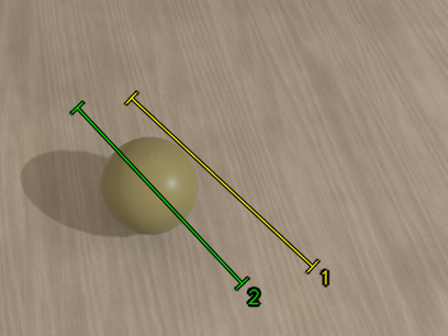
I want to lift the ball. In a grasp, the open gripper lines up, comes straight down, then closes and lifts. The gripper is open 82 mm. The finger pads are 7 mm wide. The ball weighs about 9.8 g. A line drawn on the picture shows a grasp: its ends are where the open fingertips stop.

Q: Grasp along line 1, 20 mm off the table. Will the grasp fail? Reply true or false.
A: true
